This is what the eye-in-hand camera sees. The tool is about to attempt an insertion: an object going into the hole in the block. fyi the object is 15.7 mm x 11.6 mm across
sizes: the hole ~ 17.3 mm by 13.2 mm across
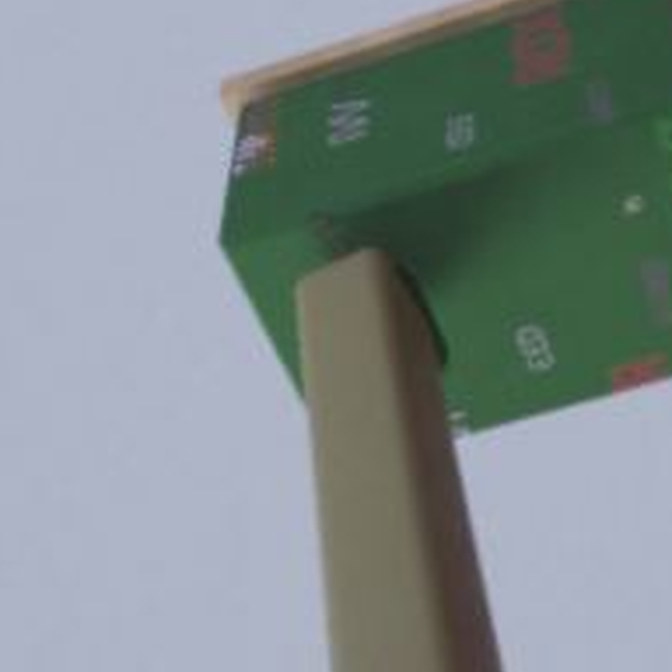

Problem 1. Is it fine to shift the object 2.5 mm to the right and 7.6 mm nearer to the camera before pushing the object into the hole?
Not yet. That move goes the wrong way. Swing the object's rear end 5.9° to the left and 2.4° further from the camera, pivoting on its tip. Roll it 6.1° clockwise, as seen from its rear end. Move the object 2.5 mm to the right and 7.6 mm further from the camera. Then push it straight in.
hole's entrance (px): (384, 333)
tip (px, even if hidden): (363, 309)
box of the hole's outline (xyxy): [308, 265, 456, 398]
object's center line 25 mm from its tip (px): (384, 446)
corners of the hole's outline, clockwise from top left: (308, 296), (410, 265), (456, 370), (359, 398)
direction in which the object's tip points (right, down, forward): [-0.13, -0.51, 0.85]
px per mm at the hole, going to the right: 8.1
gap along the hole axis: 5.1 mm
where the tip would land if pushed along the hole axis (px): (364, 283)
